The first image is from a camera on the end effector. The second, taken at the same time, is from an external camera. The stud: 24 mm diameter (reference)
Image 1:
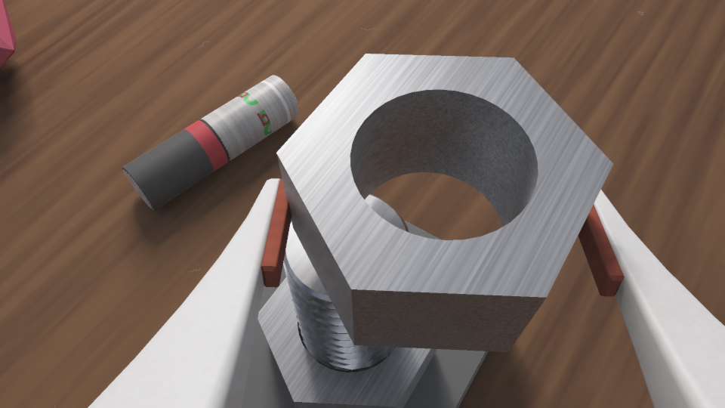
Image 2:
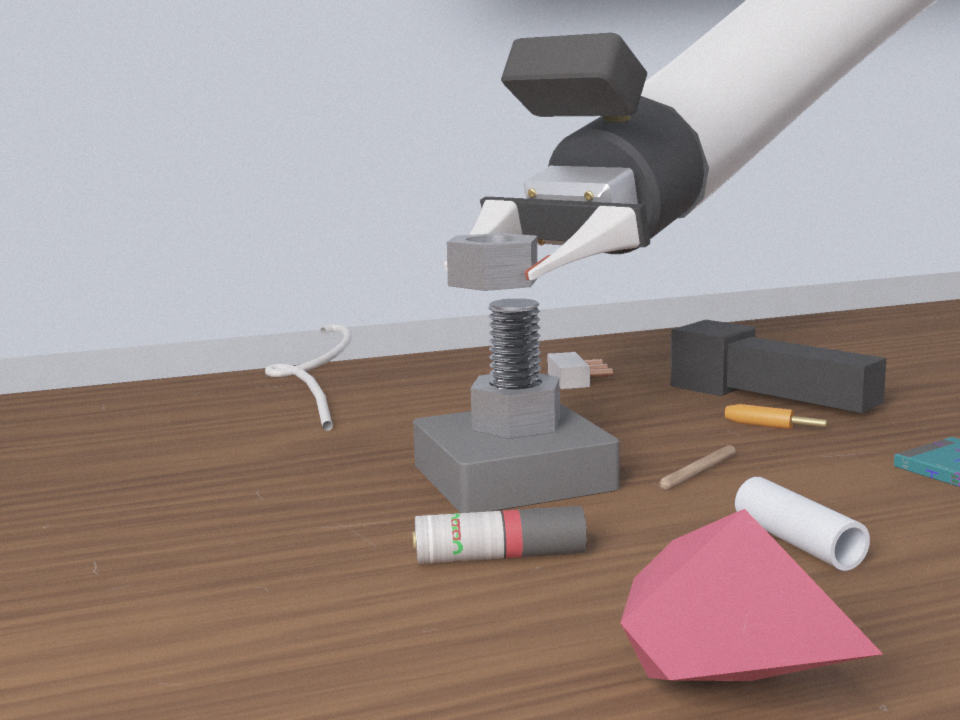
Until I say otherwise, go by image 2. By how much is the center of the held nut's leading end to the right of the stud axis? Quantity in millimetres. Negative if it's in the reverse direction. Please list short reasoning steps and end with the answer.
Lower end at (493, 282), stud at (513, 302)
Gap along the axis ≈ 7.7 mm
Pushed straight on, it lands at (493, 299)
Its miss has a component of 20.1 px to the left
Scale that way ≈ 2.17 px/mm
Offset = 20.1 / 2.17 = 9.3 mm
Answer: -9.3

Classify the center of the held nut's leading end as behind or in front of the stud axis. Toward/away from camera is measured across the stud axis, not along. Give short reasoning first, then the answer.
Image 2: lower end at (493, 282), stud at (513, 302)
Image 1: lower end at (428, 233), stud at (346, 241)
Let g be the gap along the axis, d the offset away from image 2's camera, and s the offset to the right in image 2
s ≈ -9.3 mm
In image 2 it looks 9.5 mm out along the axis: 0.98 g + 0.19 d = 9.5
In image 1 it looks 0.6 mm out along the axis: 0.49 g - 0.73 d - 0.48 s = 0.6
Solving: g = 7.7 mm, d = 10.4 mm
Answer: Behind

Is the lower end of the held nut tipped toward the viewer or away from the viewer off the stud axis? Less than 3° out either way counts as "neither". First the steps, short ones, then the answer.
If it were straight, the held nut would be seen about 80° from end-on
It's seen about 80° from end-on
Its top leans 80 - 80 = 0°
Answer: neither

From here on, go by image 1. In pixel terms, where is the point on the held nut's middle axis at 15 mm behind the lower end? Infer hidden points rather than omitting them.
(438, 181)

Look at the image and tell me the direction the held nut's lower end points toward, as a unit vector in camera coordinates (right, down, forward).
[0.01, 0.53, 0.85]

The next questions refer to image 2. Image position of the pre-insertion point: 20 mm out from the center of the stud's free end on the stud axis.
(513, 259)

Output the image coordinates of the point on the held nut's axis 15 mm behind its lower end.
(492, 250)

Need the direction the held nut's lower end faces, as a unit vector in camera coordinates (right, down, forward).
[0.02, 0.97, 0.24]

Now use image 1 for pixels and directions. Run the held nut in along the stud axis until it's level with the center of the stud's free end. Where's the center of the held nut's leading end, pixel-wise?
(424, 255)

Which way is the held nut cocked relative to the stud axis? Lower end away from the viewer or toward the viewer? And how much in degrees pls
1° away
